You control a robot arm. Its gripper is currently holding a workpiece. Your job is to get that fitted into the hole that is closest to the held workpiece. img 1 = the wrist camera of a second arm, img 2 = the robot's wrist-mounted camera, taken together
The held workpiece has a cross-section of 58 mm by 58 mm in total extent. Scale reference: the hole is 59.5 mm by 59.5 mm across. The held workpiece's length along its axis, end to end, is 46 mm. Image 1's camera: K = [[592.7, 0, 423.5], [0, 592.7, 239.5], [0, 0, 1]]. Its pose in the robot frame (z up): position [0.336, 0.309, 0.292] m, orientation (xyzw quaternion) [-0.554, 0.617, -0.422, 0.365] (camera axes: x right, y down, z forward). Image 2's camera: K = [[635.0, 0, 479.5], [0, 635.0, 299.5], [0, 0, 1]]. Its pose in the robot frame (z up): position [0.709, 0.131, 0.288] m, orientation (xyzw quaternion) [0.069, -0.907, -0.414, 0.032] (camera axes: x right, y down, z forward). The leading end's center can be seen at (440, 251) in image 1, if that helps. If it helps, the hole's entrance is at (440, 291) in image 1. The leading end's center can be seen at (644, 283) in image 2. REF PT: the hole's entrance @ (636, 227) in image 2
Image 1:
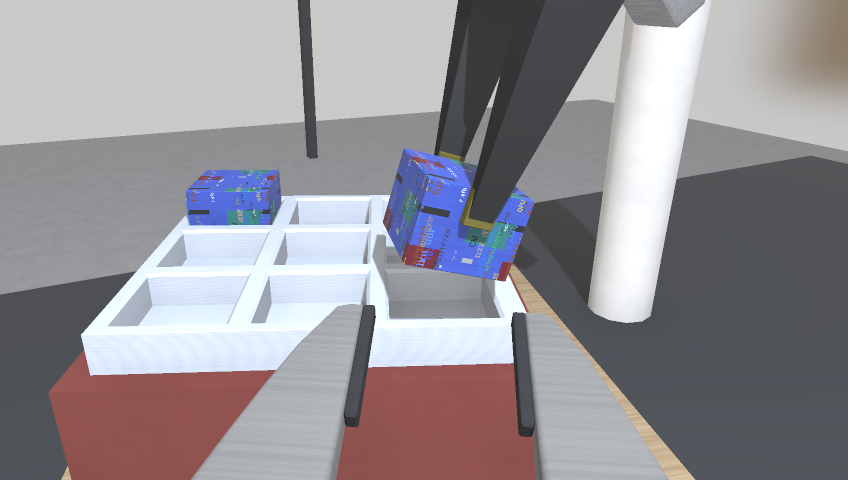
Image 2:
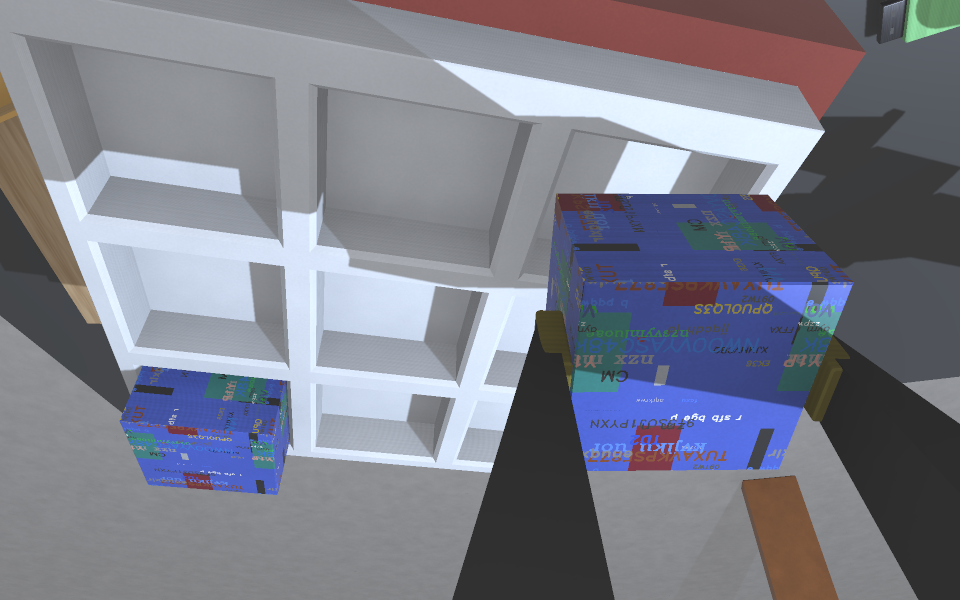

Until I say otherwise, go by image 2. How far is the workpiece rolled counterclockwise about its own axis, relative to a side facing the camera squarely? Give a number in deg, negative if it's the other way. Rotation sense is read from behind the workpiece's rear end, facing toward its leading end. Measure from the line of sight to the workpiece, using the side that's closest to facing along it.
-29
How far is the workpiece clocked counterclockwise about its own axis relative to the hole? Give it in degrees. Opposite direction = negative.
+10
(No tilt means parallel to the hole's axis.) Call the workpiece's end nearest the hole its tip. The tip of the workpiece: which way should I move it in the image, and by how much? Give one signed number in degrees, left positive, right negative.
-7°
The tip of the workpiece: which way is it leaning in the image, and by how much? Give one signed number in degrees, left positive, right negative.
7°
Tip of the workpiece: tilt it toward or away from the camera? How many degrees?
Toward, 14°
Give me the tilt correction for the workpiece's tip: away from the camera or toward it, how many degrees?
Toward the camera, 14°
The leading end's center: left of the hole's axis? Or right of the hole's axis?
left
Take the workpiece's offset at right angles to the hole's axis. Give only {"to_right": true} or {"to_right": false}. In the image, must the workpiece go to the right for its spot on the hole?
{"to_right": true}
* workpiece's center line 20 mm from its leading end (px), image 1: (451, 218)
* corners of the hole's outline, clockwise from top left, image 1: (387, 270), (482, 268), (501, 315), (389, 318)
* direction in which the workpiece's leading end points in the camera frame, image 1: [-0.28, 0.91, 0.32]
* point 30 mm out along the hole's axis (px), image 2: (652, 297)
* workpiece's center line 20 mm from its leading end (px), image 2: (662, 322)
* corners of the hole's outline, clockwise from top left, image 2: (576, 135), (769, 168), (682, 298), (524, 277)
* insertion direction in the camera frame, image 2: [0.00, -0.76, 0.66]
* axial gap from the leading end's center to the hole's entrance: 24.6 mm
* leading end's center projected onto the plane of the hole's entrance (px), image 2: (631, 227)
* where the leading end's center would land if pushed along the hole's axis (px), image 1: (439, 290)
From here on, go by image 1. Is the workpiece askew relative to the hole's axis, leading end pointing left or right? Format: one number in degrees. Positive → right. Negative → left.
-15
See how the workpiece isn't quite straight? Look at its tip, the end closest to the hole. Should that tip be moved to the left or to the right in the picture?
Right
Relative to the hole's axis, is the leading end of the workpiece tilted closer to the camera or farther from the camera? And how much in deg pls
3 degrees closer
